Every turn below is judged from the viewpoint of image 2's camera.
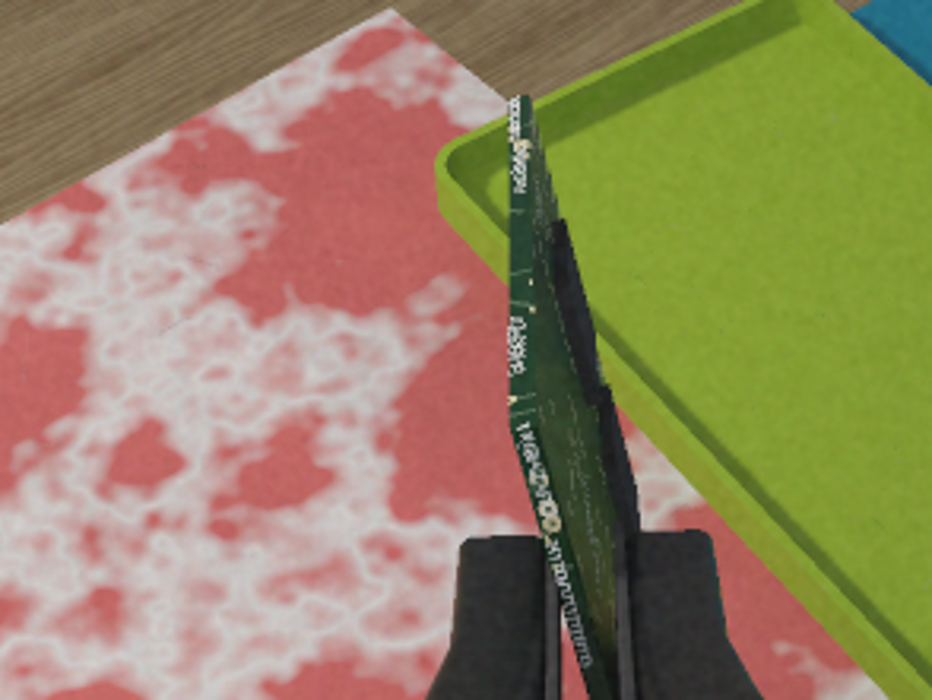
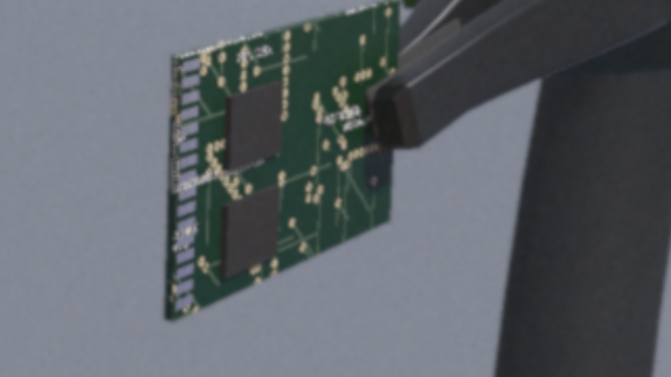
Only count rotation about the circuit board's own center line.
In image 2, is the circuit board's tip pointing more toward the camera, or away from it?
toward
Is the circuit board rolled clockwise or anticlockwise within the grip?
clockwise
